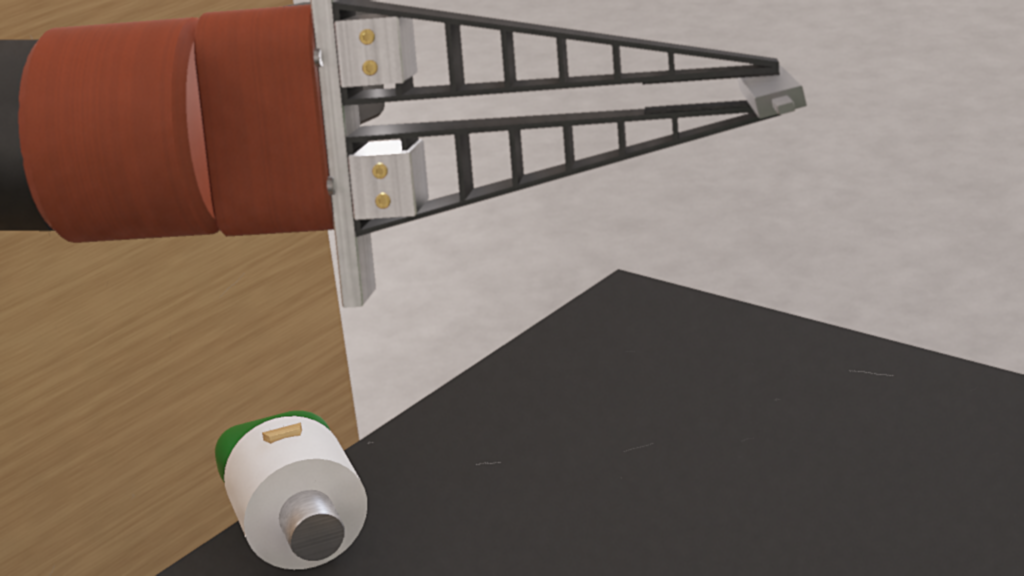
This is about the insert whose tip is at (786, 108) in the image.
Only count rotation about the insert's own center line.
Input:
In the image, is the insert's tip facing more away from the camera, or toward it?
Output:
Toward
